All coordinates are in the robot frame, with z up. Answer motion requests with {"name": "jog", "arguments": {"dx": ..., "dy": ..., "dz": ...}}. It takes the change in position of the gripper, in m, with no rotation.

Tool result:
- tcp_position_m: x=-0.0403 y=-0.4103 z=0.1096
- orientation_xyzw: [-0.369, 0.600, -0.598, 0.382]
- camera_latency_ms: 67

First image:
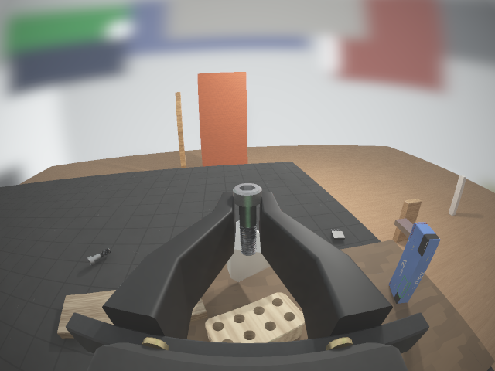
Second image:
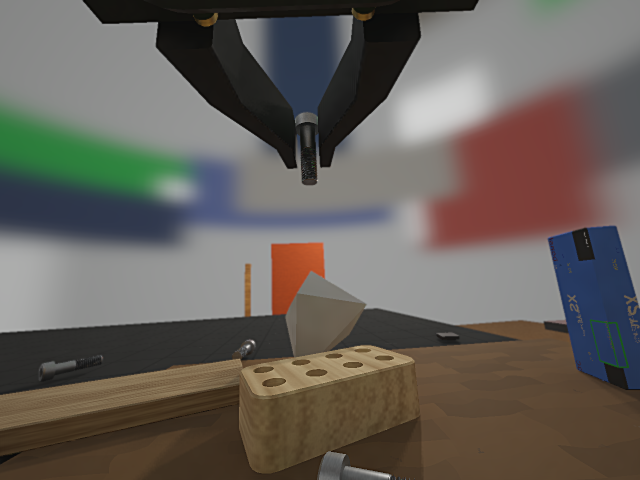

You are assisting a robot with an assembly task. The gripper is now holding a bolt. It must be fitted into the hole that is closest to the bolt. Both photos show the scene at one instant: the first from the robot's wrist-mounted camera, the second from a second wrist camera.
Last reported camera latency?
67 ms

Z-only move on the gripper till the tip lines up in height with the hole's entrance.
{"name": "jog", "arguments": {"dx": 0.0000, "dy": 0.0000, "dz": -0.0844}}
